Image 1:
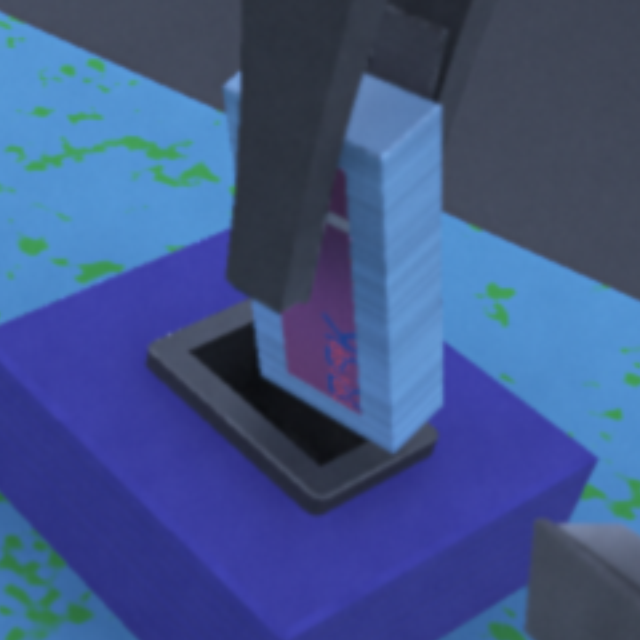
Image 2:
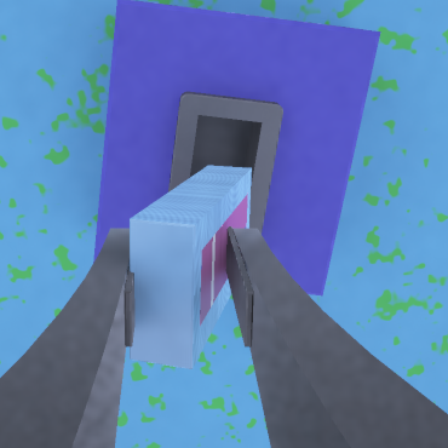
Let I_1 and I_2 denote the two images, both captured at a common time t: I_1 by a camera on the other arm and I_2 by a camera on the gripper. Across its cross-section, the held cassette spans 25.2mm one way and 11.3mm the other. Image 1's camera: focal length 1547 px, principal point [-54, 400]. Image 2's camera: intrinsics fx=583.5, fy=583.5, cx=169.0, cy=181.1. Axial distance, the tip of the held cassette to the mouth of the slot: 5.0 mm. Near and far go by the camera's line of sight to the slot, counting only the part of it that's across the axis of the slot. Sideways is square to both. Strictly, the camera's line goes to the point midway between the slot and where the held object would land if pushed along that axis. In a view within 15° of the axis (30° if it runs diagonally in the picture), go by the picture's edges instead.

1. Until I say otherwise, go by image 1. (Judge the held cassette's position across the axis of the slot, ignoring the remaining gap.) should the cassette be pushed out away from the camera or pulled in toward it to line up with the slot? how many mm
pushed out away from the camera, 2.9 mm
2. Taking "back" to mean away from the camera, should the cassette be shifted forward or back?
back
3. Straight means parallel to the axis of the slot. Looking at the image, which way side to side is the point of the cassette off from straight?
Right
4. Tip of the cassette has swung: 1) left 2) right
2
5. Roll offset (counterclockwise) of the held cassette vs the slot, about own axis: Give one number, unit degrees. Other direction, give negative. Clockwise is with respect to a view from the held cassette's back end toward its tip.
6.9
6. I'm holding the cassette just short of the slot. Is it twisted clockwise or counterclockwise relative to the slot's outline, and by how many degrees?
Counterclockwise, 6.9 degrees.
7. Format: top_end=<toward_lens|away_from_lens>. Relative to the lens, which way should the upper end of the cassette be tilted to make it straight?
top_end=away_from_lens
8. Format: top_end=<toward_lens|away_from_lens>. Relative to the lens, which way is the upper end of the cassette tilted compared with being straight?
top_end=toward_lens
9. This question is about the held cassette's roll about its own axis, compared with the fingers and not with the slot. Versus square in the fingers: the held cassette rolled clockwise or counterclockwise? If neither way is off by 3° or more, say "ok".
ok
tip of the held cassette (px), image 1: [349, 391]
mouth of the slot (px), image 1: [290, 387]
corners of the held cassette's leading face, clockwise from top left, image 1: [261, 376], [309, 332], [442, 407], [393, 455]
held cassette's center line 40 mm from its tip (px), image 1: [336, 202]
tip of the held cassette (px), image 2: [228, 213]
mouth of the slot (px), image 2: [221, 175]
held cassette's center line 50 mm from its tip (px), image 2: [175, 277]
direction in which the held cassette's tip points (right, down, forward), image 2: [0.29, -0.18, 0.94]
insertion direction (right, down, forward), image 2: [0.01, -0.29, 0.96]
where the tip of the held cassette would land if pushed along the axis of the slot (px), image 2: [226, 207]
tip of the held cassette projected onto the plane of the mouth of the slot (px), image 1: [342, 414]
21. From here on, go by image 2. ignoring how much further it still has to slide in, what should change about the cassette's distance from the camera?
make it closer
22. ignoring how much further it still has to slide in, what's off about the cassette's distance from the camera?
it's too far
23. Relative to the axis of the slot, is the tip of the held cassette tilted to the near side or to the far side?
far side
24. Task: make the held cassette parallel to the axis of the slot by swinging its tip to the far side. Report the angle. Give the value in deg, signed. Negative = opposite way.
-10.4
